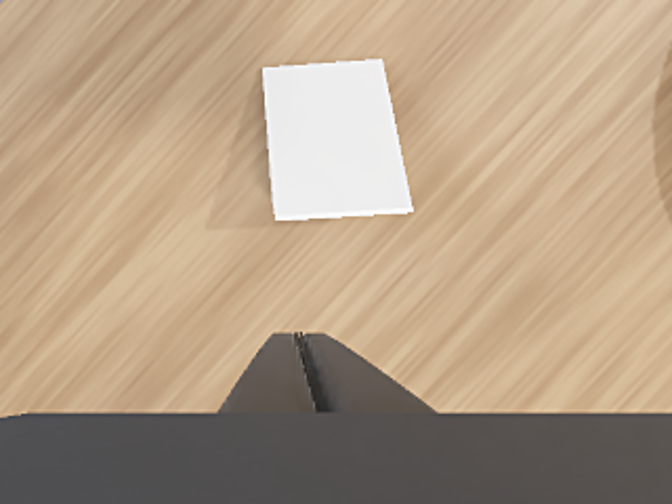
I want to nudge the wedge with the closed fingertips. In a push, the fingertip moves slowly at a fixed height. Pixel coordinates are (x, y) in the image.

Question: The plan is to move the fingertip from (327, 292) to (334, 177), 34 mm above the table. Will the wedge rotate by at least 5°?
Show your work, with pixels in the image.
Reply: In the image, it goes mostly up.
The center of mass is at (331, 153). Projected to the push's height, it's at (337, 159).
The push's line passes through the center of mass.
Pushing up, through the center of mass, slides it with almost no turn.
Answer: No.
